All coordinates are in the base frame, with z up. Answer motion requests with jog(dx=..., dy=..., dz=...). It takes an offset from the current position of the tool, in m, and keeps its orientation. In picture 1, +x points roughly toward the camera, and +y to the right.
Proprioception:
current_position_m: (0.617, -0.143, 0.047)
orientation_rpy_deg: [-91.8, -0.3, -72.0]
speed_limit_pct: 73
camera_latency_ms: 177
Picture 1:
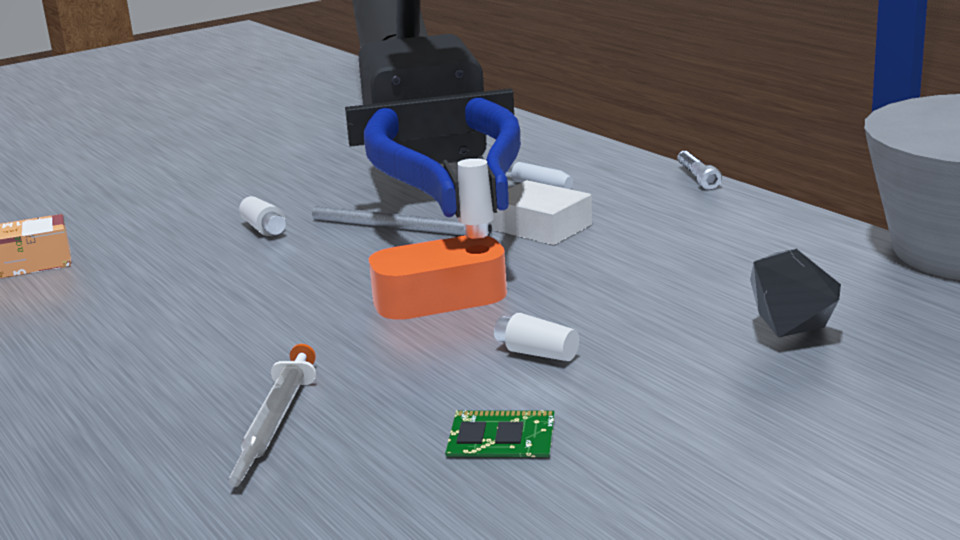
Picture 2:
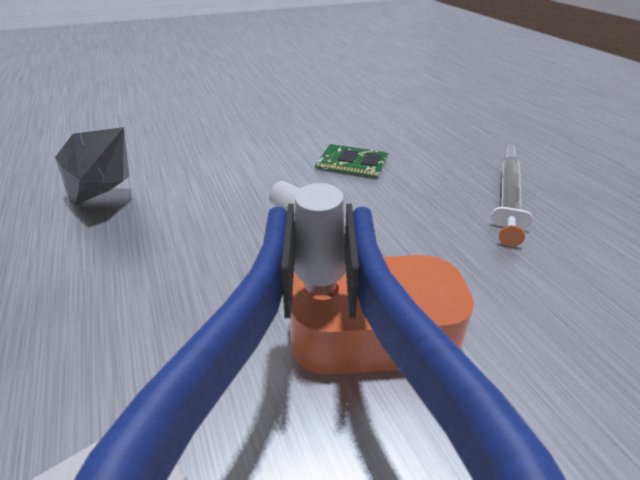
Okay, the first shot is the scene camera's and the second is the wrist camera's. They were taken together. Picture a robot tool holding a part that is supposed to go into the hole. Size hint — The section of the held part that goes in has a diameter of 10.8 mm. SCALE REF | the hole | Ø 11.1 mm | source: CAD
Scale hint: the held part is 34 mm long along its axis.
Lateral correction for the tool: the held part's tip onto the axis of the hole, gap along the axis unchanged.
jog(dx=0.004, dy=0.001, dz=0.000)
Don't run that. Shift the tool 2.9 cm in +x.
jog(dx=0.029, dy=0.000, dz=0.000)
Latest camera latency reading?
177 ms
